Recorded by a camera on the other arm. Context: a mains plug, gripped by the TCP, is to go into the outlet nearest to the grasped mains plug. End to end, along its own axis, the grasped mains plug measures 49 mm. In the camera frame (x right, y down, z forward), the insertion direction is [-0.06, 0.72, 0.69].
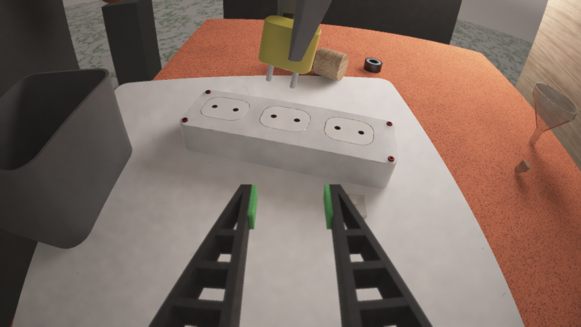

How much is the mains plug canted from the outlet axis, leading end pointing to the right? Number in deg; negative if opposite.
-8
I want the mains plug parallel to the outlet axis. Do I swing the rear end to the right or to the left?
left
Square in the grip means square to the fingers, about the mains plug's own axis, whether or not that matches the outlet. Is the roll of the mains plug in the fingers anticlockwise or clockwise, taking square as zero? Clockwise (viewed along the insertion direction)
clockwise
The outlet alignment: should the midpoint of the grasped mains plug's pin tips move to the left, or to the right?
right
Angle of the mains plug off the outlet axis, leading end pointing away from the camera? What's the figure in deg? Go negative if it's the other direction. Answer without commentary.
+2
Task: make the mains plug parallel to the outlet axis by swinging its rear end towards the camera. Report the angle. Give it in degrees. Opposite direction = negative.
-2
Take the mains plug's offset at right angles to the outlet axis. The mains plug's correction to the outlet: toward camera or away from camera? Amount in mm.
Toward camera, 5 mm.
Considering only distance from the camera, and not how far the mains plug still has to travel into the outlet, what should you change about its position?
Move it closer to the camera
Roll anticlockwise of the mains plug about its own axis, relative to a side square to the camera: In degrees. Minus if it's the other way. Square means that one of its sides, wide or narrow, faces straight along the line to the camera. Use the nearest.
-10
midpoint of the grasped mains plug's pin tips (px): (280, 84)
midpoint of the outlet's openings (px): (285, 118)
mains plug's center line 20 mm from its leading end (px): (285, 61)
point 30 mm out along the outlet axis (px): (287, 85)
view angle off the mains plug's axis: 59°
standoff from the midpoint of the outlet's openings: 2.8 cm
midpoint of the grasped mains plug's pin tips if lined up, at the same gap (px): (287, 87)
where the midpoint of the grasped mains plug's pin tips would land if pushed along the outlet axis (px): (278, 114)
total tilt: 8°
